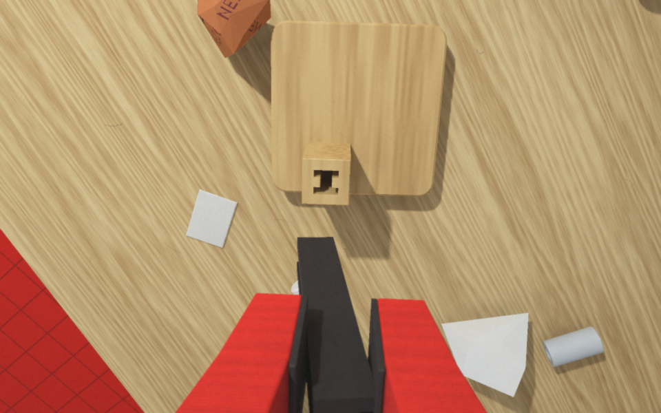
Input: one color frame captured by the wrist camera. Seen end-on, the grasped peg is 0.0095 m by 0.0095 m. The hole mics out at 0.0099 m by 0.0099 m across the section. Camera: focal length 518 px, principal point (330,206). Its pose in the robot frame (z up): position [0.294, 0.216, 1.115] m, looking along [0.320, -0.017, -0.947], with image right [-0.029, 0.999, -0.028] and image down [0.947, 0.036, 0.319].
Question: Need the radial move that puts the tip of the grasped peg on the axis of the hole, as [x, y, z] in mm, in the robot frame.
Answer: [0.5, 0.4, 0.0]
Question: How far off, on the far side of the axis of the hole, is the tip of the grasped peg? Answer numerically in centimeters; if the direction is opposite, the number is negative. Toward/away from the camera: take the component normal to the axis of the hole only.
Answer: -0.05
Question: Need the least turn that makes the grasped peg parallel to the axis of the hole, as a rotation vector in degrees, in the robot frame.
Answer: [7, 0, 0]
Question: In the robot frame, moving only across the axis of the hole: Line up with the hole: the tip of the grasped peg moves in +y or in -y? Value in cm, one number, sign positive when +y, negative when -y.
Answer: 0.04
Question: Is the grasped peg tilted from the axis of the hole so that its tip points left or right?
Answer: left
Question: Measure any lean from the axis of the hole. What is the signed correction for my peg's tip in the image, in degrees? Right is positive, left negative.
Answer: 7.2°
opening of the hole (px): (325,182)
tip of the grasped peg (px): (314,253)
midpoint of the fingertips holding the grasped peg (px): (337,340)
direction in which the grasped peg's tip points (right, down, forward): [-0.10, -0.32, 0.94]
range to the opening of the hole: 20.4 cm
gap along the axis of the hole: 7.05 cm
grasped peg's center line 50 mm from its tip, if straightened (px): (298,370)
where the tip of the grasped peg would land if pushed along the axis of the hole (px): (324,181)
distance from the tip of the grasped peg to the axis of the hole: 0.07 cm
